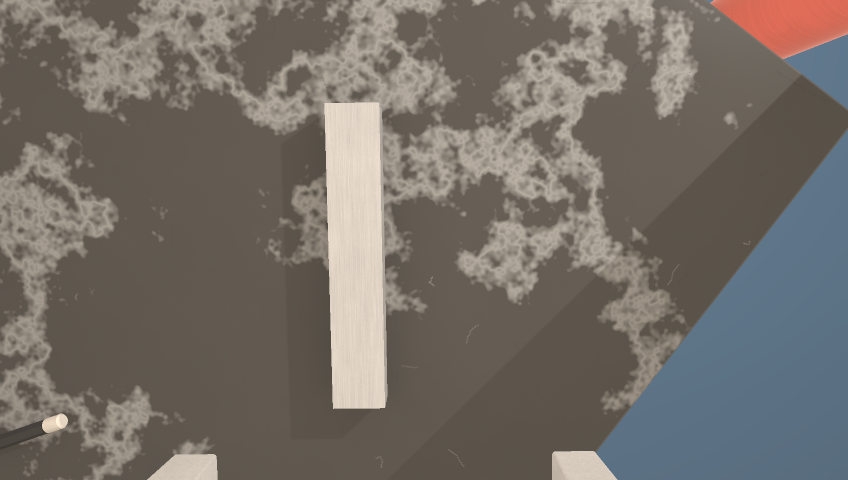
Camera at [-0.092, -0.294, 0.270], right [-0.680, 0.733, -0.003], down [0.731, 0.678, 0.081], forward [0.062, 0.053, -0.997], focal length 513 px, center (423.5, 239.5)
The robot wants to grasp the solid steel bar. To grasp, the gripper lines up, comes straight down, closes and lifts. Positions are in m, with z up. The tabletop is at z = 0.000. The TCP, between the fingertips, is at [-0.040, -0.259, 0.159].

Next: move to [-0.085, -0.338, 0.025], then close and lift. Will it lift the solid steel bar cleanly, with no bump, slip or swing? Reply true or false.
false

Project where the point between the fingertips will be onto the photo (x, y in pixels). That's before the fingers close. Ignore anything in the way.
[347, 145]

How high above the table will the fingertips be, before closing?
0.025 m

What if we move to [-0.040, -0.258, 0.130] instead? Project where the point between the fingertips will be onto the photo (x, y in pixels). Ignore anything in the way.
[394, 422]

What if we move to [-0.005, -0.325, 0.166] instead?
[34, 402]
